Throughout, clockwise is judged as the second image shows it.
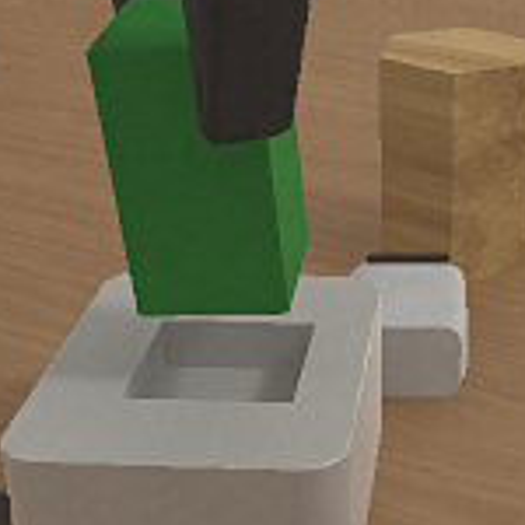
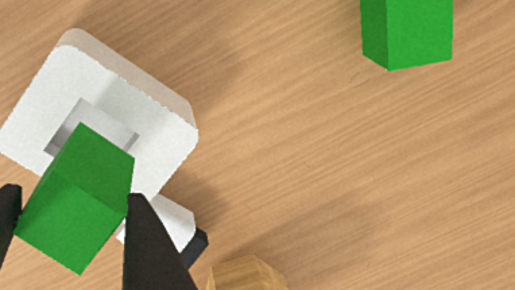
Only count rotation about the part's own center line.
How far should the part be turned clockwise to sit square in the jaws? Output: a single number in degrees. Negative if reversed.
-30.4
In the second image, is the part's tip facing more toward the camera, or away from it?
Away
